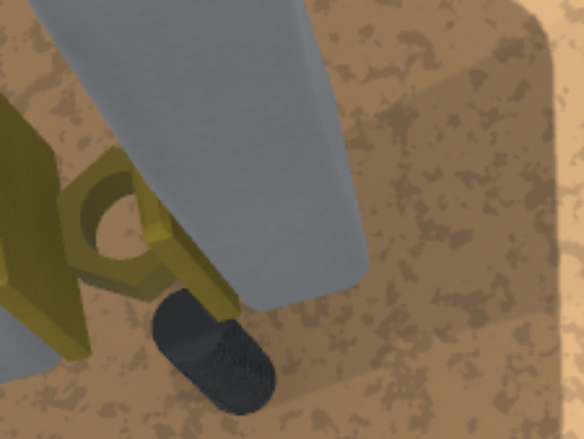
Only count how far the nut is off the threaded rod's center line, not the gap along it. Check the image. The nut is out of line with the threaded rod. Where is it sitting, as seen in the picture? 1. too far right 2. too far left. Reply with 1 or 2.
2
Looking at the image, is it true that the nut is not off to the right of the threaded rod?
Yes
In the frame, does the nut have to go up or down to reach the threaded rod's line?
It has to go down in the frame.
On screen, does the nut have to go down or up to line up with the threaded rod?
Down
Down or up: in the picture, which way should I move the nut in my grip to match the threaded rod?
down
